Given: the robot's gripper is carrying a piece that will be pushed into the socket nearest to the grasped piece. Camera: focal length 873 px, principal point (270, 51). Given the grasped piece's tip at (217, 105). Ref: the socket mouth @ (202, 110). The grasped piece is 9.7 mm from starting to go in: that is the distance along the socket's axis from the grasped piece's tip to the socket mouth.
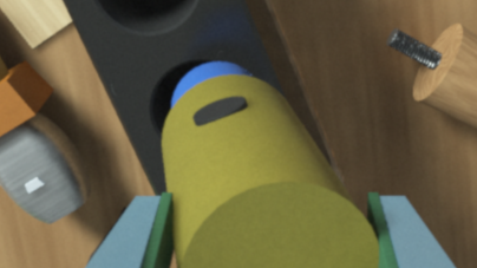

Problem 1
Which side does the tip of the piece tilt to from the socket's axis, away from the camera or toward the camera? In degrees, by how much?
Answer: away, 6°
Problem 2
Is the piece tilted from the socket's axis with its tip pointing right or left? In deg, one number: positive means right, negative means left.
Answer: -8
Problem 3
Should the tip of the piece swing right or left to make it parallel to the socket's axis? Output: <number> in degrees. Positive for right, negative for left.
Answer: 8
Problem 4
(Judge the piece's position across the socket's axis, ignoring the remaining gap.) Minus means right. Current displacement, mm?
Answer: -3 mm
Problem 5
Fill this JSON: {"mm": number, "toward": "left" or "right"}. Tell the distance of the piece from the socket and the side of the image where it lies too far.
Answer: {"mm": 3, "toward": "right"}
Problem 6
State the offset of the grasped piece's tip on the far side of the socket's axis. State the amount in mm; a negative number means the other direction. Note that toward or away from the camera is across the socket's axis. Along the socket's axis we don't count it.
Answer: -5
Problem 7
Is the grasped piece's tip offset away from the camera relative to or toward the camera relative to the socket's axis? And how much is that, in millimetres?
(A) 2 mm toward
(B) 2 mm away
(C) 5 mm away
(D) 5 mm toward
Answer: D
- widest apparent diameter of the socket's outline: 101 px
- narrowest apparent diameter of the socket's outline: 94 px
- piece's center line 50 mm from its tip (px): (246, 181)
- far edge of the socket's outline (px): (194, 155)
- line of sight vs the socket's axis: 21°
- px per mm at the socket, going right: 4.1
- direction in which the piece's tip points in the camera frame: [-0.16, -0.21, 0.96]
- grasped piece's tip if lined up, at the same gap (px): (199, 124)
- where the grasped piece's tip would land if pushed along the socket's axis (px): (220, 92)
